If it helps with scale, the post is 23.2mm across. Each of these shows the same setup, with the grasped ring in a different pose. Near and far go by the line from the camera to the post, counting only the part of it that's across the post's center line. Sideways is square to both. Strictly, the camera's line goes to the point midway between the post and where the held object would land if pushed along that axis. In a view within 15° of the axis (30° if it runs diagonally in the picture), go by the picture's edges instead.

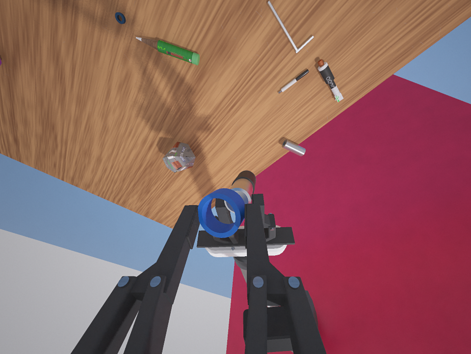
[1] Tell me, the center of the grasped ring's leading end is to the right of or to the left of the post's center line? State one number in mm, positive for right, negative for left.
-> -6
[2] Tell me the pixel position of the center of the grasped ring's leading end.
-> (225, 208)
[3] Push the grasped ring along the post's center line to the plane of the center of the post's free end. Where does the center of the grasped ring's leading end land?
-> (229, 201)
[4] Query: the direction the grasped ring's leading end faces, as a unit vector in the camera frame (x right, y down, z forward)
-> [0.29, -0.16, 0.94]
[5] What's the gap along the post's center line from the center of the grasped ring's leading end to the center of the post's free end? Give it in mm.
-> 16 mm

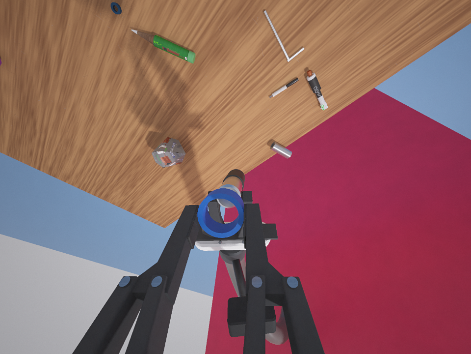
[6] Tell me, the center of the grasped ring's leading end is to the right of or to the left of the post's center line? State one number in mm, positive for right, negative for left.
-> 0
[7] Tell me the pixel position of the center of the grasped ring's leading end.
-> (223, 208)
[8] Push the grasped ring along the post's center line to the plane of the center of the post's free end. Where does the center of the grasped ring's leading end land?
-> (228, 197)
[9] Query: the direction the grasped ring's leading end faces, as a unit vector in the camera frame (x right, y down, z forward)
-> [0.06, -0.17, 0.98]
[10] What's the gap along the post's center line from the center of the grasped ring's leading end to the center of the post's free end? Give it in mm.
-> Hard to tell at this size: probably 18 to 35 mm. A closer look would help.

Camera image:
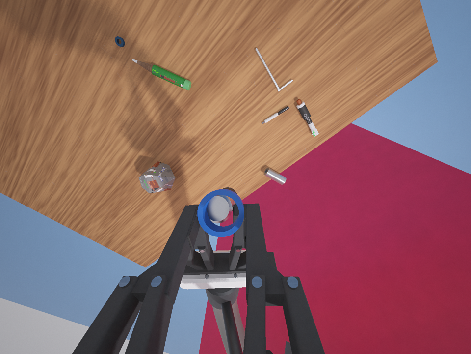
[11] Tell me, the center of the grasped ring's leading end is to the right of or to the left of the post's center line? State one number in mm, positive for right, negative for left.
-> 5
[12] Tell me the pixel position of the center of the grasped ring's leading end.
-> (223, 209)
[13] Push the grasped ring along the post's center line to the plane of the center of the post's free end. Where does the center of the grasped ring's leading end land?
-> (223, 209)
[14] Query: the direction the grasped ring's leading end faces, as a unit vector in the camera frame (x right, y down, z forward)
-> [0.02, 0.04, 1.00]
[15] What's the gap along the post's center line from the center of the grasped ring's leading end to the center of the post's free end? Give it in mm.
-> Hard to tell from nearly end-on: probably 0 to 6 mm. A side view would help.

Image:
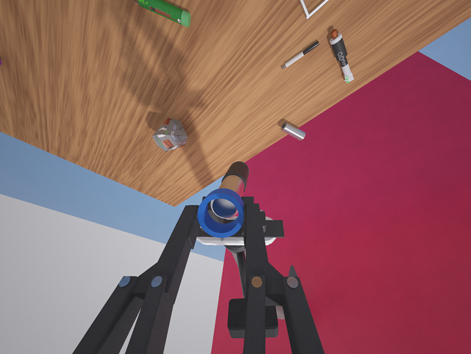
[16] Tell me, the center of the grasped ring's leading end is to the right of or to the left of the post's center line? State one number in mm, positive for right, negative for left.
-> 0
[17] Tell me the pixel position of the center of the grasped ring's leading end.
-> (223, 208)
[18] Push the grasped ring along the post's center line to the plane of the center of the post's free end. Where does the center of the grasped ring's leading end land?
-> (224, 206)
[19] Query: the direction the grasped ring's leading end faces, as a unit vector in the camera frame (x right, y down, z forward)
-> [0.06, -0.17, 0.98]
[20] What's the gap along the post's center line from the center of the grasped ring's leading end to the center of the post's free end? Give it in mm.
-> 3 mm

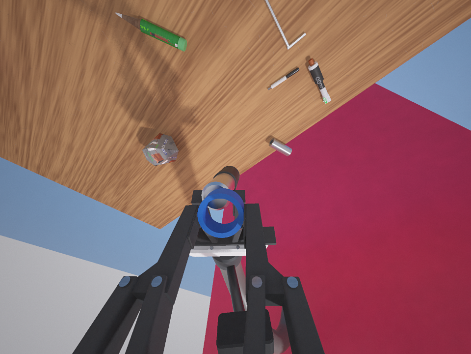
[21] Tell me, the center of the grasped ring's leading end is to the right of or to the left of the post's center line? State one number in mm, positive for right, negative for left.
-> 9
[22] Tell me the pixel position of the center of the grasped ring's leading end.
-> (223, 208)
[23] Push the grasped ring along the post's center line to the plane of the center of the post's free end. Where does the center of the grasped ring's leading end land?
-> (224, 207)
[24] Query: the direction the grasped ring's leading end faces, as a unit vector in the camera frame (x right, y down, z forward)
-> [0.06, -0.17, 0.98]
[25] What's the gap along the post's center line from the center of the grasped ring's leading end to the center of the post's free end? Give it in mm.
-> 2 mm

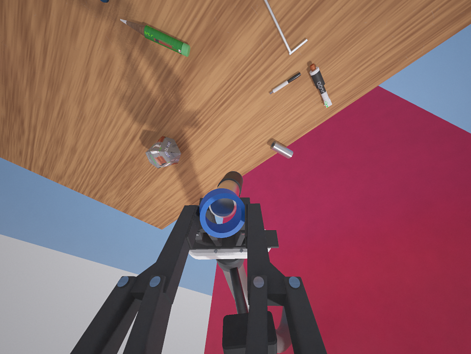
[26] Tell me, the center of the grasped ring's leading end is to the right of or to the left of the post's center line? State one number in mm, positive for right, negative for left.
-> 0
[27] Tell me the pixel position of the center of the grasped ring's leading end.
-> (220, 208)
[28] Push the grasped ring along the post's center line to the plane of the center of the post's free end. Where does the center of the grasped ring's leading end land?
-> (222, 205)
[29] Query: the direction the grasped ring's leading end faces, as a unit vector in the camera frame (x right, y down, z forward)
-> [-0.25, -0.16, 0.96]
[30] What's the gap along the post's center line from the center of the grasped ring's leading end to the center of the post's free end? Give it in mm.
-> 7 mm

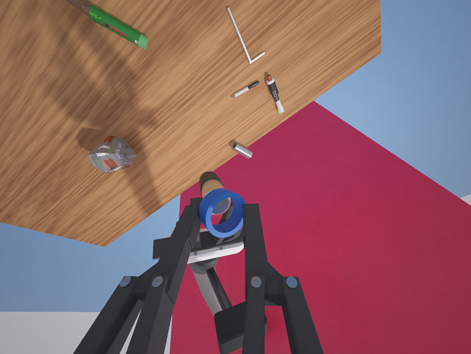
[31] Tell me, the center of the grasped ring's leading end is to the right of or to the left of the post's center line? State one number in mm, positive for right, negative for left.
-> -1
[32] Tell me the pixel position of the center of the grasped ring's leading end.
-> (218, 208)
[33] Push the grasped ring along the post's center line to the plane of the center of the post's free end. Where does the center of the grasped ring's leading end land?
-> (217, 203)
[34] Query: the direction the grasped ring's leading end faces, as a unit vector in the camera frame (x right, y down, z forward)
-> [-0.52, -0.14, 0.84]
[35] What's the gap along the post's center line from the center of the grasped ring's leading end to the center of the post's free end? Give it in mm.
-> 13 mm
